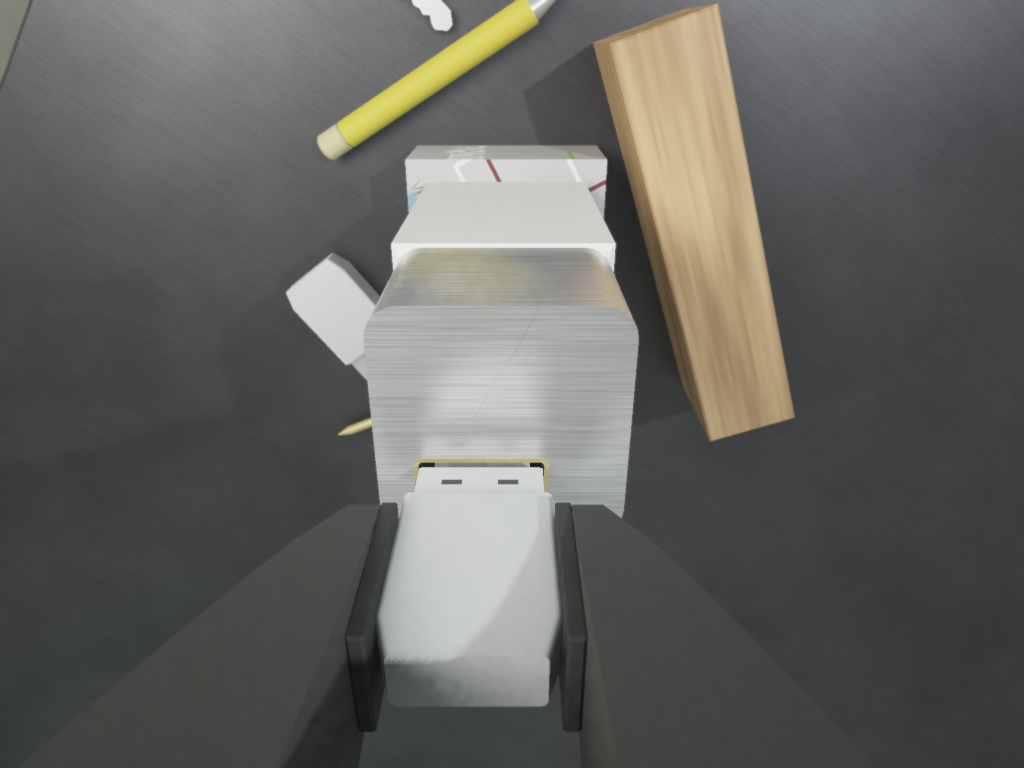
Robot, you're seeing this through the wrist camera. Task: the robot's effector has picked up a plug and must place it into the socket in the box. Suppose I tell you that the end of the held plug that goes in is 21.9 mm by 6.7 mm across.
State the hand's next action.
It's lined up and straight, so push it straight in.
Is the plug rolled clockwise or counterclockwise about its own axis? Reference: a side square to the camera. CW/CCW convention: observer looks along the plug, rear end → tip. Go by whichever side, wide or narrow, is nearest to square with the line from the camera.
counterclockwise
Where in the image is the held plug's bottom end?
(481, 482)
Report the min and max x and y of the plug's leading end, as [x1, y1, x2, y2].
[419, 466, 542, 497]
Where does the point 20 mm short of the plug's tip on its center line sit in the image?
(476, 557)
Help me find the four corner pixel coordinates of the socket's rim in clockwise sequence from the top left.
(418, 462), (544, 462), (543, 495), (420, 495)
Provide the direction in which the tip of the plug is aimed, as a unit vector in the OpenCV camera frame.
[0.00, -0.45, 0.89]
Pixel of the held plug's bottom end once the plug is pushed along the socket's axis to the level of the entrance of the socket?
(481, 477)
